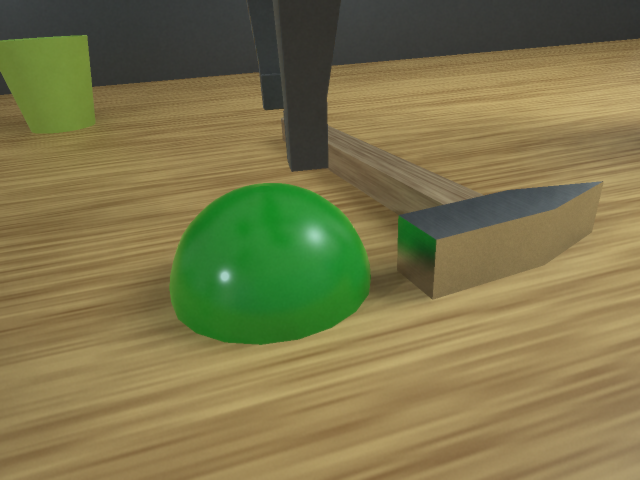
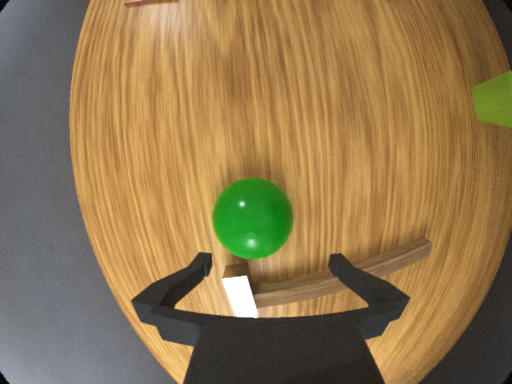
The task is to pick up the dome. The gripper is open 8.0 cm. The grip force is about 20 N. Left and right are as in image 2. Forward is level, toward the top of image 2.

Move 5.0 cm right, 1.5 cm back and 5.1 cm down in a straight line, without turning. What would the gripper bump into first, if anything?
The dome
